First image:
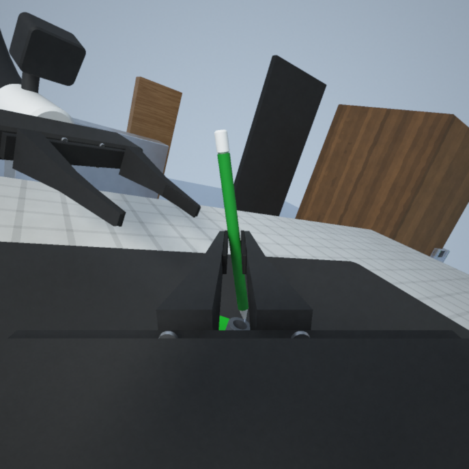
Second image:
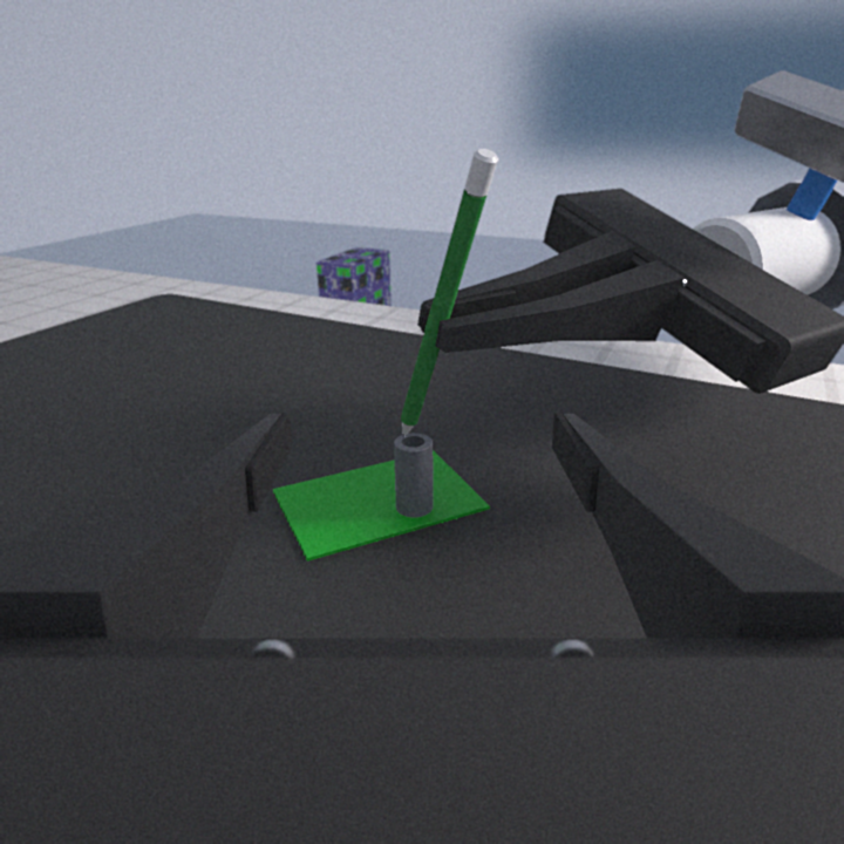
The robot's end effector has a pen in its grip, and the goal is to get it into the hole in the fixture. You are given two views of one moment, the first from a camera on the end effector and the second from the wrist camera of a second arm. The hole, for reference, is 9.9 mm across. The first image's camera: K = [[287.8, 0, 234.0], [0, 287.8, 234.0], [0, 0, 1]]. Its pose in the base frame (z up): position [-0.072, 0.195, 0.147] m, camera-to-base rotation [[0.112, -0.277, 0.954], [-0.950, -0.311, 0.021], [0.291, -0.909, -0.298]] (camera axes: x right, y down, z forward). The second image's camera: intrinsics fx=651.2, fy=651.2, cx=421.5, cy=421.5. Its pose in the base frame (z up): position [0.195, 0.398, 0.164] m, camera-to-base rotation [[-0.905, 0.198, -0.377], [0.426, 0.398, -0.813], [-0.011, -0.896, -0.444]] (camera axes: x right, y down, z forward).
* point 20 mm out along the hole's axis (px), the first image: (249, 299)
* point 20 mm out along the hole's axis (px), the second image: (412, 398)
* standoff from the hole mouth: 1.4 mm
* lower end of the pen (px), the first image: (245, 321)
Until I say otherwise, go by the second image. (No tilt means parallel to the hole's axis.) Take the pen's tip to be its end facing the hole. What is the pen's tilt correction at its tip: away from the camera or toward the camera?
The tip needs 21° toward the camera.
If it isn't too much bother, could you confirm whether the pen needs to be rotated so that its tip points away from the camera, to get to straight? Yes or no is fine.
No
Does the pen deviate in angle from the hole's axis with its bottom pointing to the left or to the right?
left
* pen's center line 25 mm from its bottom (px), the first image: (240, 289)
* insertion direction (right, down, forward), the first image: [-0.29, 0.91, 0.30]
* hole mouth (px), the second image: (413, 441)
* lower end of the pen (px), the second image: (404, 437)
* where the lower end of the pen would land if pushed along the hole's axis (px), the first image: (244, 323)
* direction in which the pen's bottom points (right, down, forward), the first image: [0.12, 0.94, 0.32]
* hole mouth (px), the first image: (240, 324)
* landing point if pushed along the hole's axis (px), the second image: (404, 440)
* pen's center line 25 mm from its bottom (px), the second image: (416, 395)
